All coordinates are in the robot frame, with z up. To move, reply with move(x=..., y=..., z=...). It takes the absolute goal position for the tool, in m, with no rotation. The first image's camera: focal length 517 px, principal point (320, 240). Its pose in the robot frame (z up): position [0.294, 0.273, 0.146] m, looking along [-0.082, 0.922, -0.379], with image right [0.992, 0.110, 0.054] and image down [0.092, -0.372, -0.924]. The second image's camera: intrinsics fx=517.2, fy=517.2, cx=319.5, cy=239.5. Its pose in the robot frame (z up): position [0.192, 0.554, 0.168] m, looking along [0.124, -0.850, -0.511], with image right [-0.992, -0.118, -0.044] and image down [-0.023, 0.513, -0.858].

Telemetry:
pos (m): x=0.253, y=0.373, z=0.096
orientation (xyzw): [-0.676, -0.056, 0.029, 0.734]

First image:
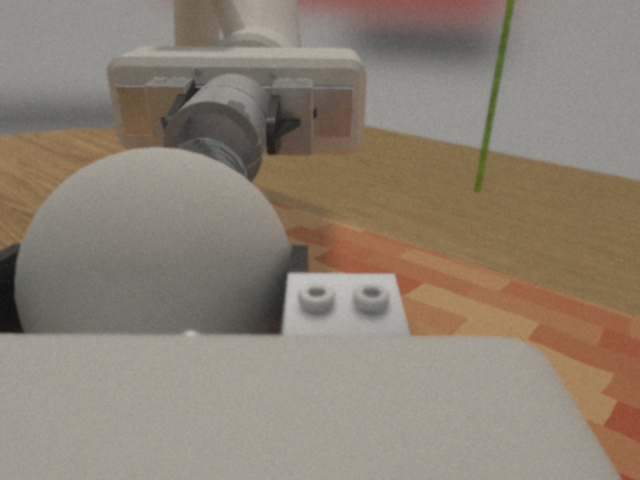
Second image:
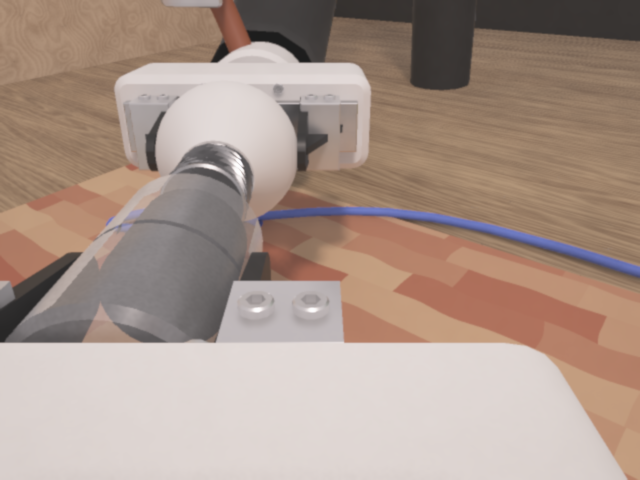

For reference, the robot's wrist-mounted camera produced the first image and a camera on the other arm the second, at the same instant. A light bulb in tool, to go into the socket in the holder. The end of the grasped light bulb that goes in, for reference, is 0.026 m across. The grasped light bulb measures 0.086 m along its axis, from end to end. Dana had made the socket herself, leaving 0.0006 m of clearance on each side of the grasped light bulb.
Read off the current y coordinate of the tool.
0.373 m
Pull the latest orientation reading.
[-0.676, -0.056, 0.029, 0.734]
